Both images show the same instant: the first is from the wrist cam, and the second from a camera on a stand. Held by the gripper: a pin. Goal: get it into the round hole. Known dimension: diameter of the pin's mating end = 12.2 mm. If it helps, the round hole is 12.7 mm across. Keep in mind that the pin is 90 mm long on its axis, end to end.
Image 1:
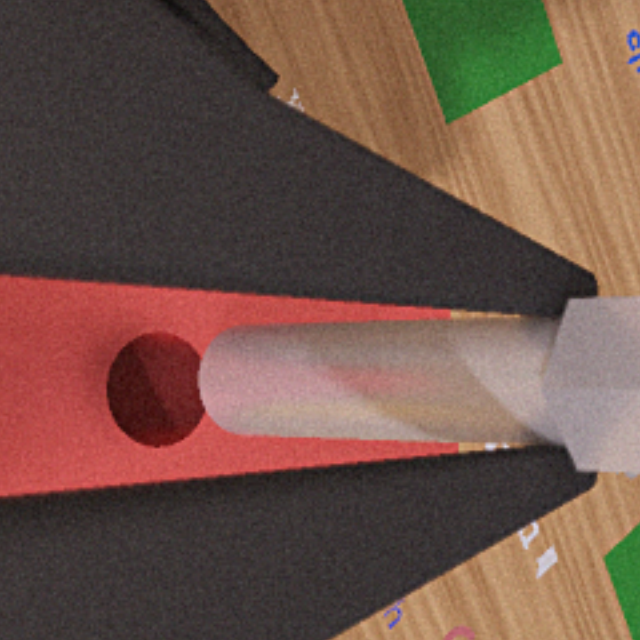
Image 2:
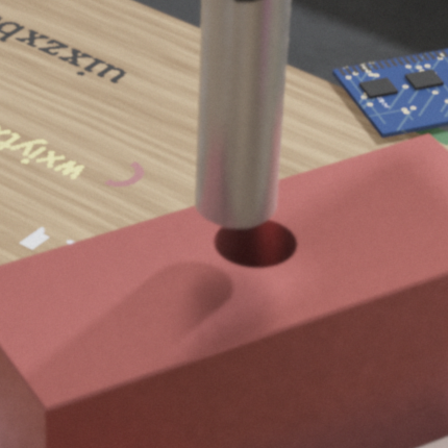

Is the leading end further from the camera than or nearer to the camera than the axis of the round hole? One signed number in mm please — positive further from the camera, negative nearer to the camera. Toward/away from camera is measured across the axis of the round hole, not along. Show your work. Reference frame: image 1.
Image 1: leading end at (240, 379), round hole at (159, 389)
Image 2: leading end at (235, 209), round hole at (255, 242)
Let g be the gap along the axis, d the offset away from image 1's camera, and s the offset downward in image 1
s ≈ -1.1 mm
In image 1 it looks 8.2 mm out along the axis: 0.57 g + 0.82 d = 8.2
In image 2 it looks 4.7 mm out along the axis: 0.8 g - 0.28 d + 0.53 s = 4.7
Solving: g = 8.1 mm, d = 4.4 mm
=> 4.4
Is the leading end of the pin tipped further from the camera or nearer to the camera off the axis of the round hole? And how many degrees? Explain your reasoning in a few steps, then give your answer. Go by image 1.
If it were straight, the pin would be seen about 37° from end-on
It's seen about 37° from end-on
Its back end leans 37 - 37 = 0°
=> 0°
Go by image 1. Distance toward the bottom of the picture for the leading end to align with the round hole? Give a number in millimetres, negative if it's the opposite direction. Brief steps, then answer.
Leading end at (240, 379), round hole at (159, 389)
Gap along the axis ≈ 8.2 mm
Pushed straight in, it lands at (193, 379)
Its miss has a component of 10.3 px toward the top of the picture
Scale that way ≈ 9.01 px/mm
Offset = 10.3 / 9.01 = 1.1 mm
=> 1.1
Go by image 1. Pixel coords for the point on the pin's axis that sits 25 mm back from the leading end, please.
(401, 380)
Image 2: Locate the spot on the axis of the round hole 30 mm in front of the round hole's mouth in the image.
(265, 73)
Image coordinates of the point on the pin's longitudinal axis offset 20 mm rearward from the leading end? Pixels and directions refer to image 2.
(241, 94)
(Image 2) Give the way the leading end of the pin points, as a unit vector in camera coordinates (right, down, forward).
[-0.02, 0.76, 0.65]
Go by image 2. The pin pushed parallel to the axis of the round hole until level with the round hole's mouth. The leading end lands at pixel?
(233, 253)
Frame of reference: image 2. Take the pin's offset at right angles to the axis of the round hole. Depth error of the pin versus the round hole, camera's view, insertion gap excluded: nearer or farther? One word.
nearer
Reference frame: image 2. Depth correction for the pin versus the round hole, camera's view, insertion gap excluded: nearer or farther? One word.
farther
